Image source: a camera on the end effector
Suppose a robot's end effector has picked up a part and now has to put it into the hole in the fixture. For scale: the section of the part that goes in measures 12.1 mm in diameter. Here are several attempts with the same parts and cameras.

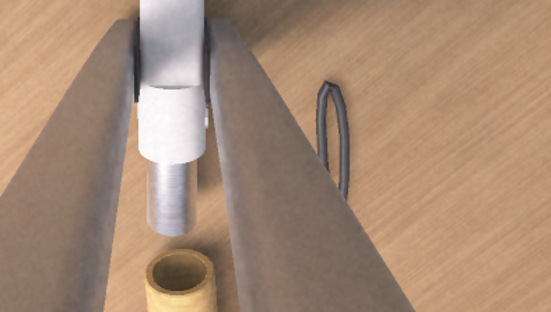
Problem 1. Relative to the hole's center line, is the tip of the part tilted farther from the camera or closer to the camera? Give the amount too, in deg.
0°
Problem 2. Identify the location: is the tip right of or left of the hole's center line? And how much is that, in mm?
left, 0.8 mm
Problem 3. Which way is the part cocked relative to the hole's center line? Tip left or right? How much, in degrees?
left, 4°

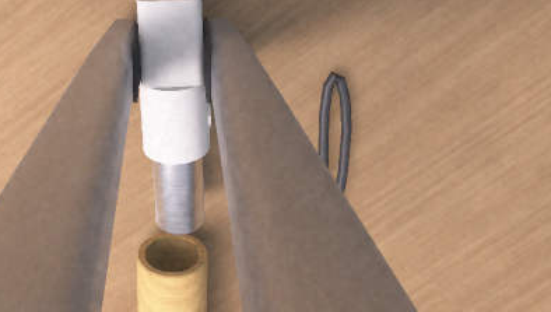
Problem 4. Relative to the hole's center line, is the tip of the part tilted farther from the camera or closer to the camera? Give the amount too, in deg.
farther, 2°
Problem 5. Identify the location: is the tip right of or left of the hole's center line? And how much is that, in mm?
right, 2.0 mm
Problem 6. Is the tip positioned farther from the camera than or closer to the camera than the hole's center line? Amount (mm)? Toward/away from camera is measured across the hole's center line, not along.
farther, 0.9 mm
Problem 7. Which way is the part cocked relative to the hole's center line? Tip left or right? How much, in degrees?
right, 3°

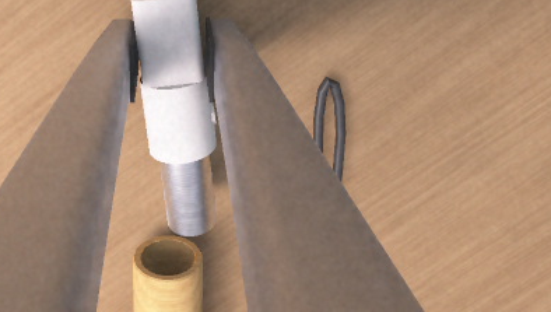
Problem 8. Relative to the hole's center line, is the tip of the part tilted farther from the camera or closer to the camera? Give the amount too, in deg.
0°
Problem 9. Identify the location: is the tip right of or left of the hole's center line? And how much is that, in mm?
right, 6.1 mm
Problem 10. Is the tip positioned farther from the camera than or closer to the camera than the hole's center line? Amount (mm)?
closer, 1.6 mm
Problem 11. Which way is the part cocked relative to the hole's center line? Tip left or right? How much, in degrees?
right, 7°
